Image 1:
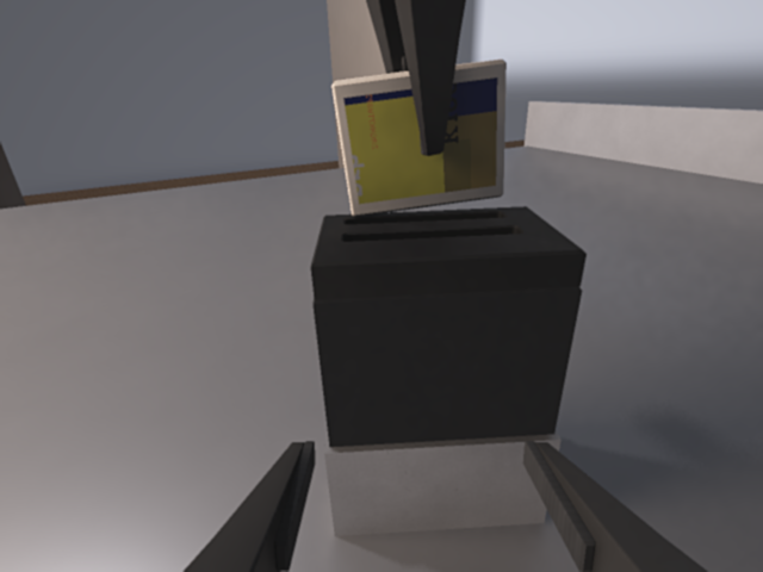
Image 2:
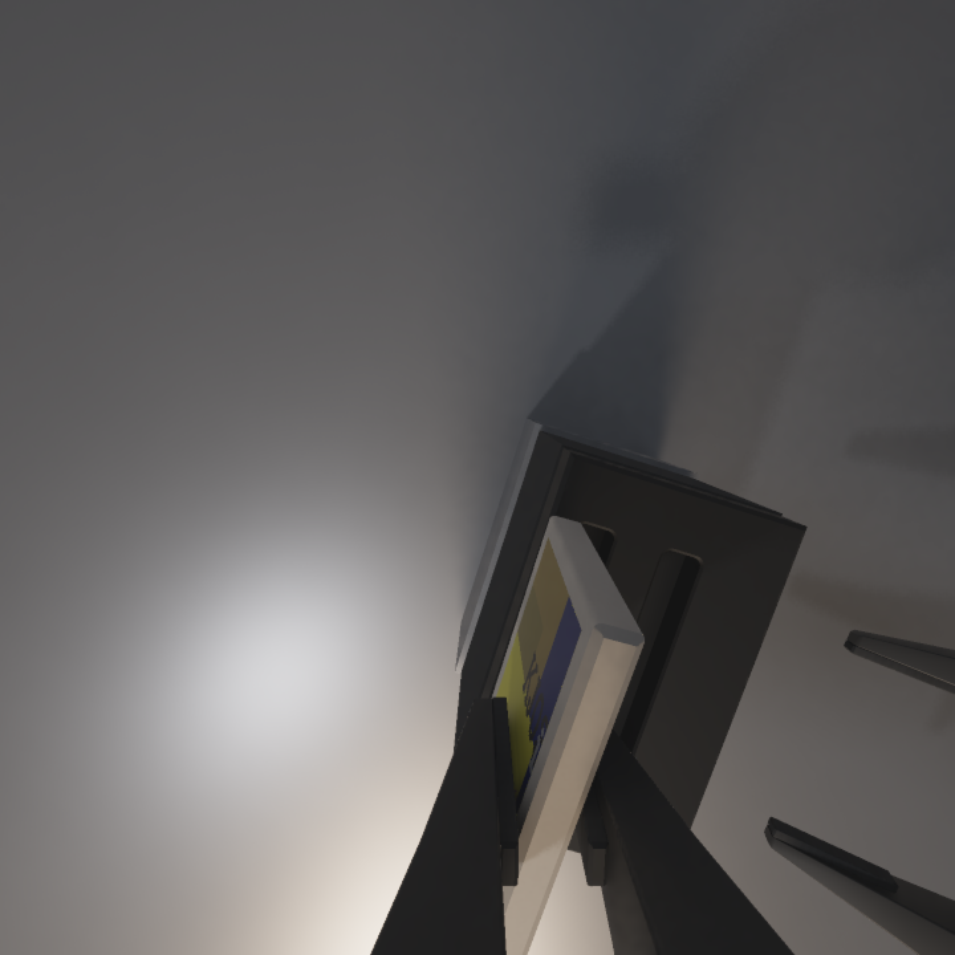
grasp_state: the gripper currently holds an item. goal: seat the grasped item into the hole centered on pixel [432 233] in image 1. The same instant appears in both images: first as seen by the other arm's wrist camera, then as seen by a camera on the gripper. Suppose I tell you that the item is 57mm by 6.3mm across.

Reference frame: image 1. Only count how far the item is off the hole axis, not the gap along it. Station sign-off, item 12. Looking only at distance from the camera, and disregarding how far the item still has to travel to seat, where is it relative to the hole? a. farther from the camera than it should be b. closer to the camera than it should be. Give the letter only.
a

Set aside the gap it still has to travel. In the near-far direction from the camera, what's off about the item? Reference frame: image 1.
It's too far from the camera.

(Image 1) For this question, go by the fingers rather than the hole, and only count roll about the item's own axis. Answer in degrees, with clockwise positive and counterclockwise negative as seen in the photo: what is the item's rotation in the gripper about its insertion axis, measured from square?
+16°

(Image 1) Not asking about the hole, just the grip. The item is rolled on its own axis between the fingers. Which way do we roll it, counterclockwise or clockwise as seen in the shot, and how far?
Counterclockwise, 16°

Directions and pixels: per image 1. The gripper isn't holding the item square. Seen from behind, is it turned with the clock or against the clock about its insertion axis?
It's turned with the clock.

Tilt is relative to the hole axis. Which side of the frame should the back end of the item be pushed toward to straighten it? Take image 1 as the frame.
Right

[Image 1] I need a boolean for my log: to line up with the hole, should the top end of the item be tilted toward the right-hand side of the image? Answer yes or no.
yes

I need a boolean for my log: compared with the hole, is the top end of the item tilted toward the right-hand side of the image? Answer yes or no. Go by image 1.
no

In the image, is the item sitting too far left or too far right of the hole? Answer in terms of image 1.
Left

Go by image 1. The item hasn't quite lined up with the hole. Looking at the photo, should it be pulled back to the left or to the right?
It should be pulled back to the right.

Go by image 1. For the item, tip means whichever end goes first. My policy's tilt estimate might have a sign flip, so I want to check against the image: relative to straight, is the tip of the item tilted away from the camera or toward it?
The tip is tilted away from the camera.
